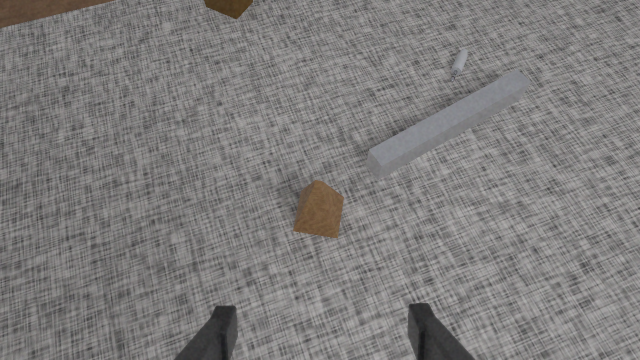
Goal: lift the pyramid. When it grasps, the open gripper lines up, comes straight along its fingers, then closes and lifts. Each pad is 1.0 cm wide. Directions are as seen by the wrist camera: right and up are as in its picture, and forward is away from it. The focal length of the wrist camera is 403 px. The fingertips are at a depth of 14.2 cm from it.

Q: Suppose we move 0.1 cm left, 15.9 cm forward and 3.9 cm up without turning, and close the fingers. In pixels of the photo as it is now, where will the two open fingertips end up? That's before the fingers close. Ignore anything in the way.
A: (279, 194) and (359, 193)

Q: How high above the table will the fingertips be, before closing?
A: 2.9 cm

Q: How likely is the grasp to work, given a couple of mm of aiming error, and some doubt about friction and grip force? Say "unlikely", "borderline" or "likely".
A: likely

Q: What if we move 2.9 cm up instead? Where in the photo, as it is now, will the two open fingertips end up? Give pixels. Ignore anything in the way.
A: (237, 240) and (407, 238)

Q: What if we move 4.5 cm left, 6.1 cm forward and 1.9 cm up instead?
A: (172, 241) and (292, 240)
